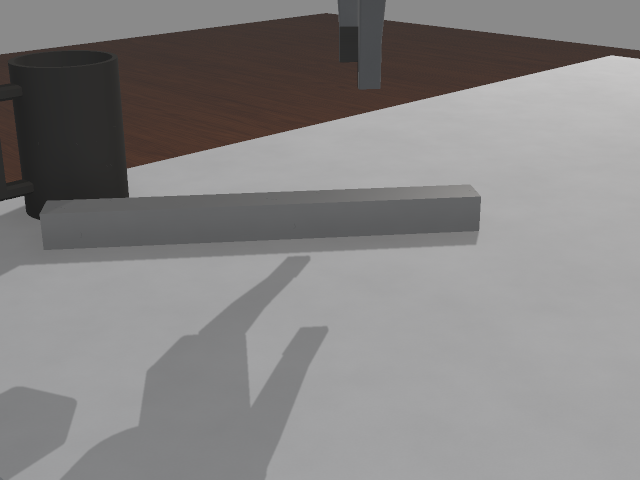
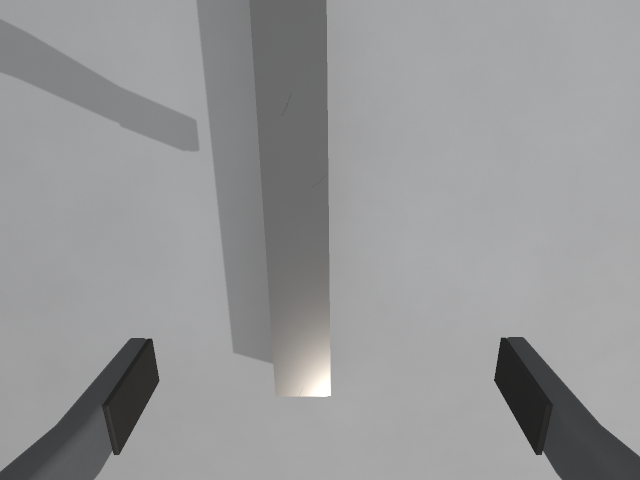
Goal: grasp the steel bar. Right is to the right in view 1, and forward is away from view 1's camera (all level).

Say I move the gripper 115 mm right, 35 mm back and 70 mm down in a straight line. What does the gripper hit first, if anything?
Nothing
